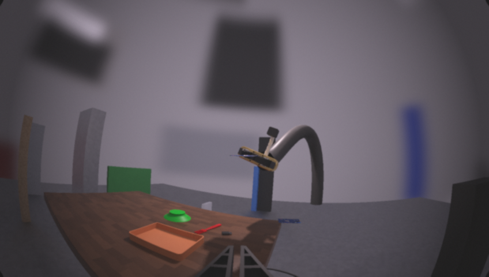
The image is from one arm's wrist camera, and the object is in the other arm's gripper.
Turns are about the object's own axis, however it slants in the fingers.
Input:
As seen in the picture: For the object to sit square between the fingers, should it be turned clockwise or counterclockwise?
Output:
Clockwise
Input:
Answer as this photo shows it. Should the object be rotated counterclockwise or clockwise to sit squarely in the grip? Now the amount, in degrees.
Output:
Clockwise, 20 degrees
